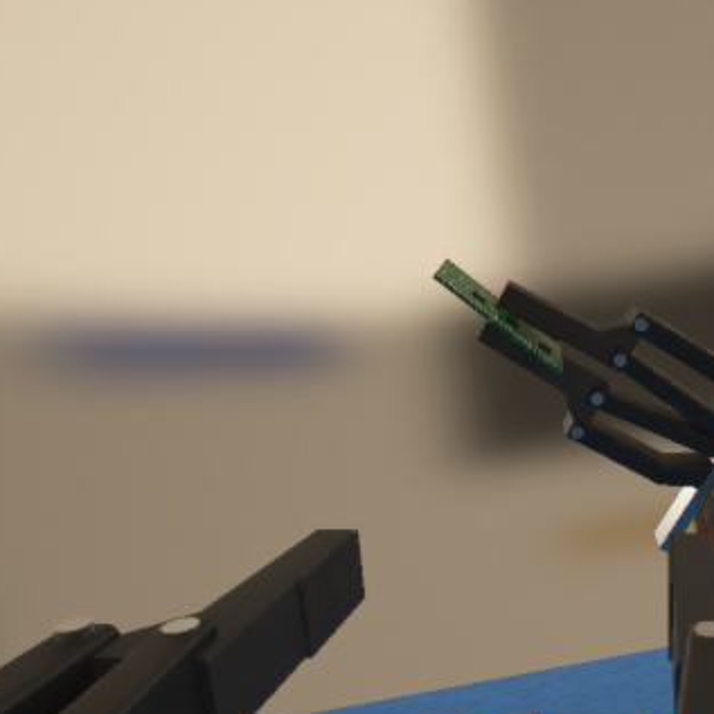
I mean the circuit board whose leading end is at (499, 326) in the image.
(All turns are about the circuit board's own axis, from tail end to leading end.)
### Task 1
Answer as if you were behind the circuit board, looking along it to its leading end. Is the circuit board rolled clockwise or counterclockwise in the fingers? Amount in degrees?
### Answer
counterclockwise, 9°

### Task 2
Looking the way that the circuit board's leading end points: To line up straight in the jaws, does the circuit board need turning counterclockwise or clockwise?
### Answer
clockwise
